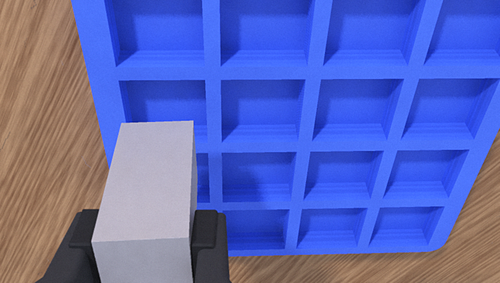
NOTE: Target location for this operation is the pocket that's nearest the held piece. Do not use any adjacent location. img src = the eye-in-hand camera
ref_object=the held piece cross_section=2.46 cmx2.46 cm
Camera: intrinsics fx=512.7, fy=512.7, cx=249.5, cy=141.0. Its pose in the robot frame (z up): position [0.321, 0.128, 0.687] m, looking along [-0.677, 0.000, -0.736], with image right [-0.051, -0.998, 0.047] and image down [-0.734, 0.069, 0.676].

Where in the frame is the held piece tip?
(161, 150)
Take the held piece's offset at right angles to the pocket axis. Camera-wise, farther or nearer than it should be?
Nearer
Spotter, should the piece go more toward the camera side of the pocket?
No
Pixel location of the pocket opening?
(165, 113)
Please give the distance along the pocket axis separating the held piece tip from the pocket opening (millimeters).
23.5 mm
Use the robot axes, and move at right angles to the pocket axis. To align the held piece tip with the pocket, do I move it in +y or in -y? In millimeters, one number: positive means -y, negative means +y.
-0.4
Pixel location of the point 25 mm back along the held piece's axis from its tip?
(155, 196)
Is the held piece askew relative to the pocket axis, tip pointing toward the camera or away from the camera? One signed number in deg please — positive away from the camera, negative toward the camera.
7.8
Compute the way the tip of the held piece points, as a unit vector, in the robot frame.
[-0.13, 0.03, -0.99]
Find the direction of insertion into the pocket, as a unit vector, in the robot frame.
[0.00, 0.00, -1.00]
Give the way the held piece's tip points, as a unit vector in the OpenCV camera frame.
[-0.07, -0.57, 0.82]
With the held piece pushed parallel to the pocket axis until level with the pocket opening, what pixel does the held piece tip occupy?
(165, 109)
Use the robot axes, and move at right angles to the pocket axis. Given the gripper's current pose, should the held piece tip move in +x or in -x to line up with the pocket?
-x
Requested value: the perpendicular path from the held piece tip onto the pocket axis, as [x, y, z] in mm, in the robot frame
[-2.1, 0.4, 0.0]
